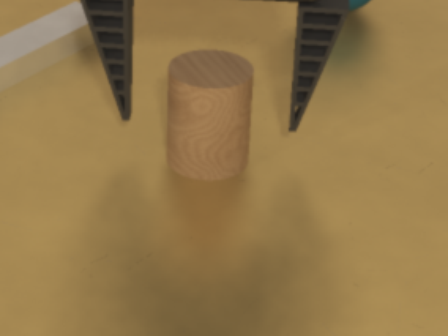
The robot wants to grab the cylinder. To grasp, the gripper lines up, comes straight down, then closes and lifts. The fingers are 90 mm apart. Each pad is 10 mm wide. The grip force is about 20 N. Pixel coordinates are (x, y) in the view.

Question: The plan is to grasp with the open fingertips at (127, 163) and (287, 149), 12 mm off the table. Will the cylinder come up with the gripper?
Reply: Yes.
